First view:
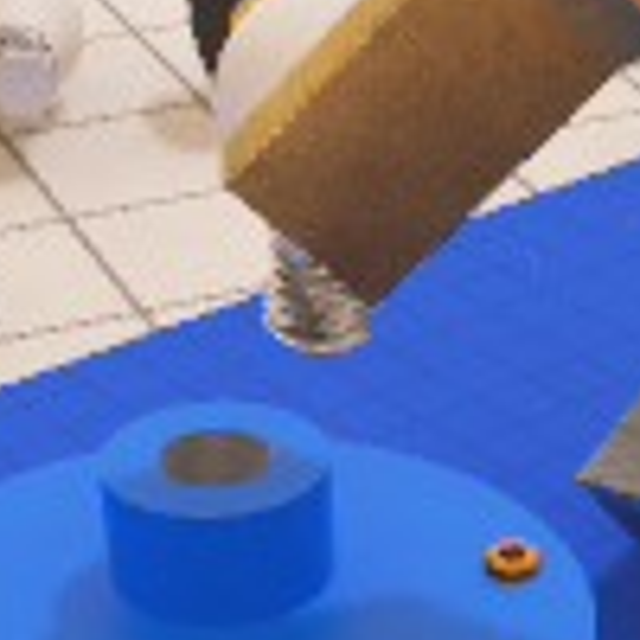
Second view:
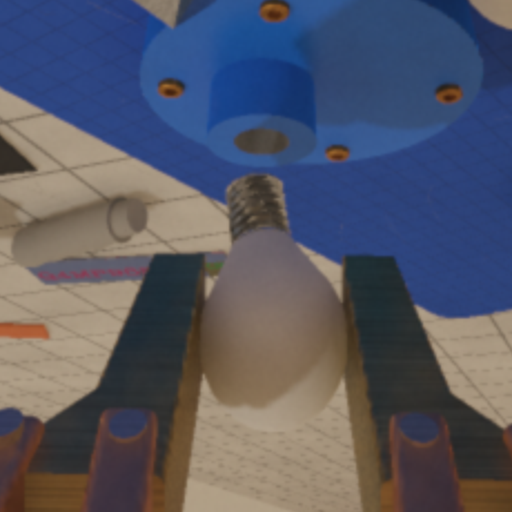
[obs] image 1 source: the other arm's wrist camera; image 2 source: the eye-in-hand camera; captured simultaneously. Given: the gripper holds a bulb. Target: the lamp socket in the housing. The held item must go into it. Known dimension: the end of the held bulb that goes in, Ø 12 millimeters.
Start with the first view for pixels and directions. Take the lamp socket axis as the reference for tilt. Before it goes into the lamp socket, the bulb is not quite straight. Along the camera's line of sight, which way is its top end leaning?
Toward the camera
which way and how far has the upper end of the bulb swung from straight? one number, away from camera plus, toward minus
-9°
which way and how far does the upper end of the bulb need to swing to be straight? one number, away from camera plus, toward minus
+9°
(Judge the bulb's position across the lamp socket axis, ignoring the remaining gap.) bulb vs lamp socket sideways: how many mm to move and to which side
12.1 mm, left
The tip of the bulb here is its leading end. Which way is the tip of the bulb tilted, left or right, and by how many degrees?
Left, 7 degrees
